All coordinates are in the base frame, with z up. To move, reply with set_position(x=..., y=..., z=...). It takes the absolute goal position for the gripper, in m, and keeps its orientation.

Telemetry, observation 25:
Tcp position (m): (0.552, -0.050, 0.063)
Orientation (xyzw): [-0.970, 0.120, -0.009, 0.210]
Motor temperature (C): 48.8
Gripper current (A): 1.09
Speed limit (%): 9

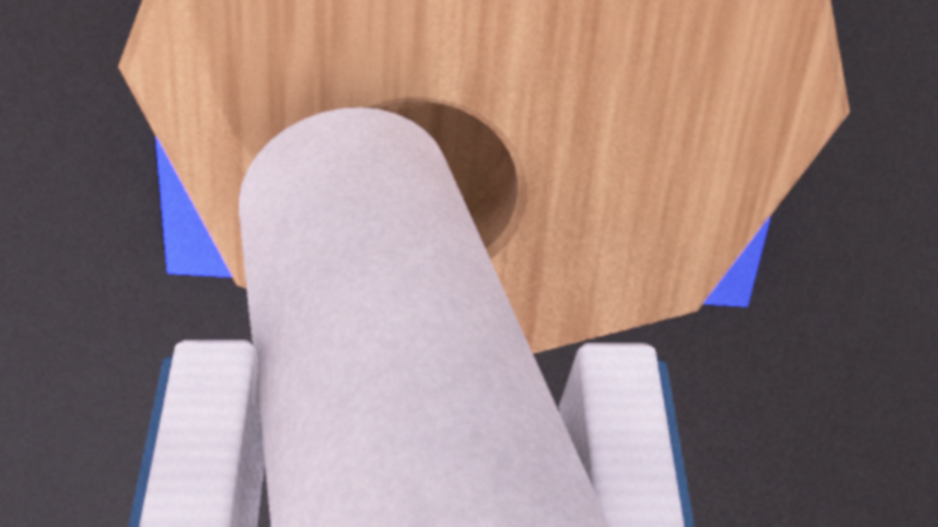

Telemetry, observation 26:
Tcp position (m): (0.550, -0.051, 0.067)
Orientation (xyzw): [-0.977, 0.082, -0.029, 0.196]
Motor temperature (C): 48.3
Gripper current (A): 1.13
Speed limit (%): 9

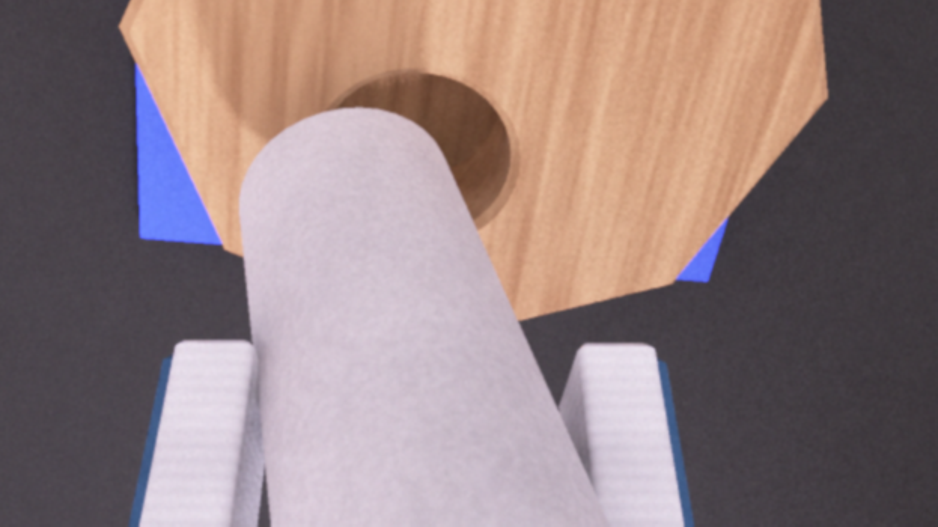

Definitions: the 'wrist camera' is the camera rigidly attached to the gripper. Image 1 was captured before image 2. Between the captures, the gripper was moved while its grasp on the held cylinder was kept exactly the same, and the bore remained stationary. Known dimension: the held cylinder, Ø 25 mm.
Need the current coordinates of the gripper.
(0.550, -0.051, 0.067)

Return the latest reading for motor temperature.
48.3 C

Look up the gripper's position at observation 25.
(0.552, -0.050, 0.063)

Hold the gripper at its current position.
set_position(x=0.550, y=-0.051, z=0.067)

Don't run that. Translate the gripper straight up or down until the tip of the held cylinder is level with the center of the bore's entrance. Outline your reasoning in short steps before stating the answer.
Now at (0.550, -0.051, 0.067)
Move by (0.000, 0.000, -0.009)
x: 0.550 + 0.000 = 0.550
y: -0.051 + 0.000 = -0.051
z: 0.067 - 0.009 = 0.058
So: set_position(x=0.550, y=-0.051, z=0.058)
